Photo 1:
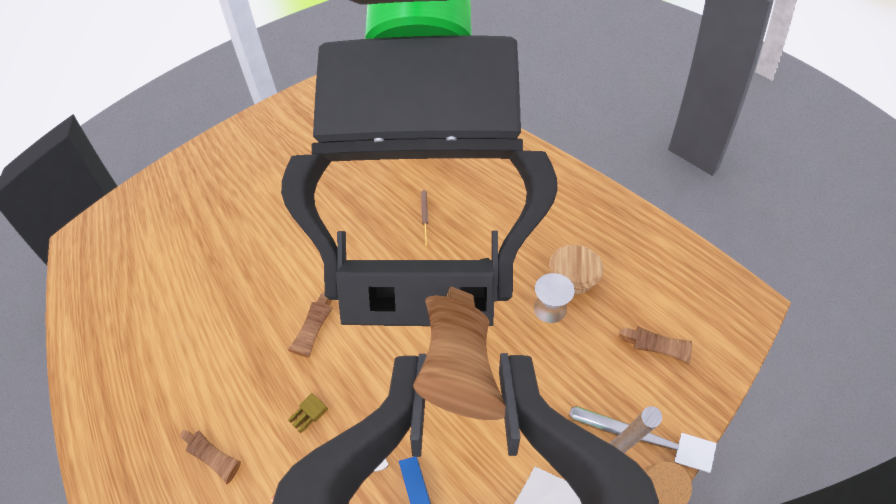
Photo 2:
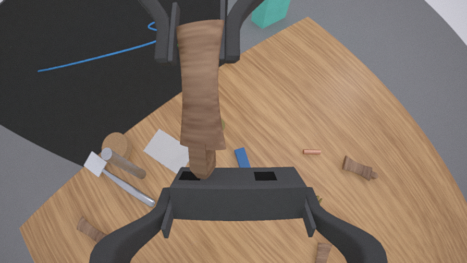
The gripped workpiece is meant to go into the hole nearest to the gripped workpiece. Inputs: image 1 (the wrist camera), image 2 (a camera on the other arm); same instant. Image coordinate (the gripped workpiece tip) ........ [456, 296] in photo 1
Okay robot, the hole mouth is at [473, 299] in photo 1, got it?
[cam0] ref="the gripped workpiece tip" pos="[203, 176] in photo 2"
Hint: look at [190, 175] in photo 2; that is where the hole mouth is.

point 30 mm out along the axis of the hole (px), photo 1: [476, 327]
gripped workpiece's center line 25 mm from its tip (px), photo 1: [458, 318]
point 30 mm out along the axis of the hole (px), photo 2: [187, 123]
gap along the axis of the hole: 0.2 mm
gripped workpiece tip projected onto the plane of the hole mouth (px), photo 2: [203, 177]
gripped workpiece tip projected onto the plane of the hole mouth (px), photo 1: [456, 296]

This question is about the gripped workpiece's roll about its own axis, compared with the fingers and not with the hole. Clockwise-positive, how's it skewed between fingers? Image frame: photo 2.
+23°

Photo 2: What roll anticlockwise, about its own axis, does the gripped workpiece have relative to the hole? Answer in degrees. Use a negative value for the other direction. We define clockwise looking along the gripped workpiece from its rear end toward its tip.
-23

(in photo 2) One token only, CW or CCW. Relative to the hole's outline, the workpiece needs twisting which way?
CCW

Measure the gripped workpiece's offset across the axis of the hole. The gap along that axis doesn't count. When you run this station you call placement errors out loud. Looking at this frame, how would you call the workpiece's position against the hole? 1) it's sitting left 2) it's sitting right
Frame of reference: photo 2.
2

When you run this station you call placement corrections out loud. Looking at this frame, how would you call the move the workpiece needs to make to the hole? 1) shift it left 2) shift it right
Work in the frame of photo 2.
1

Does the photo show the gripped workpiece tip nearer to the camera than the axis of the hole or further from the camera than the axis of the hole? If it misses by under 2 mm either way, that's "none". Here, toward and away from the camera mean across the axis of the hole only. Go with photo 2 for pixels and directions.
nearer

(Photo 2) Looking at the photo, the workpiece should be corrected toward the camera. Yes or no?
No
